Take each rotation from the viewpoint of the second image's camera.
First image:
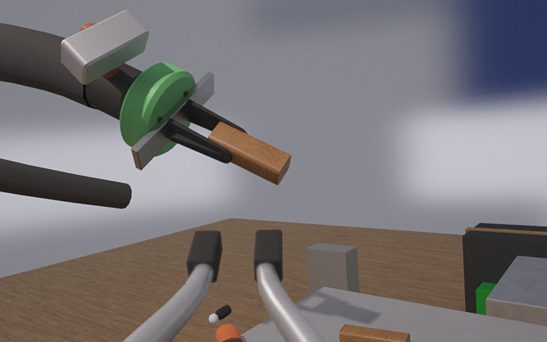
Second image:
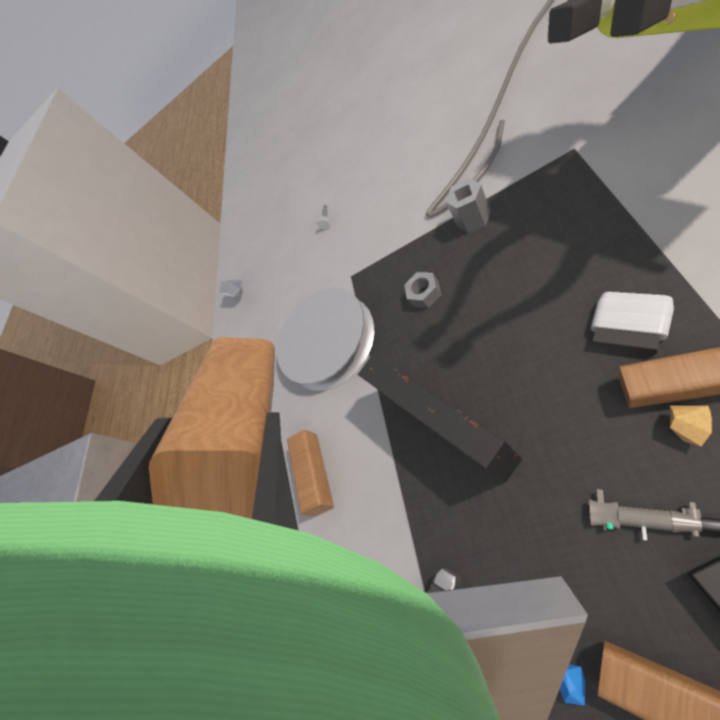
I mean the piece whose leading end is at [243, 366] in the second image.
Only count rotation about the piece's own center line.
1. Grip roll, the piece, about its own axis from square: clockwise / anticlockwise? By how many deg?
Clockwise, 4.6°
